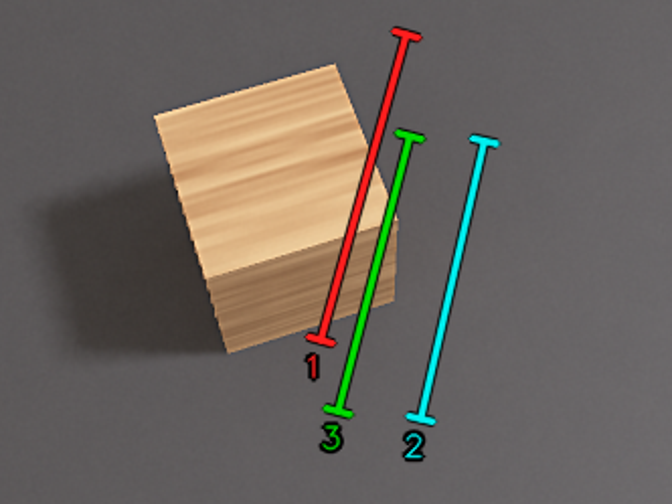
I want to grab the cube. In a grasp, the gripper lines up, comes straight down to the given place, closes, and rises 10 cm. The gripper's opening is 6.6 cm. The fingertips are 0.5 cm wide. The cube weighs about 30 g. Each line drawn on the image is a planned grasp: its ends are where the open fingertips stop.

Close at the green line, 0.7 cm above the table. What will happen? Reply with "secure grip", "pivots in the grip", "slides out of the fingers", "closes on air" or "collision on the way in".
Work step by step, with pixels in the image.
Open fingertips: (338, 411) and (409, 136)
Way in: clear.
The fingers overlap it by 3.0 cm from their tips.
They meet a corner or a slope.
That's too steep for friction to hold.
Answer: slides out of the fingers
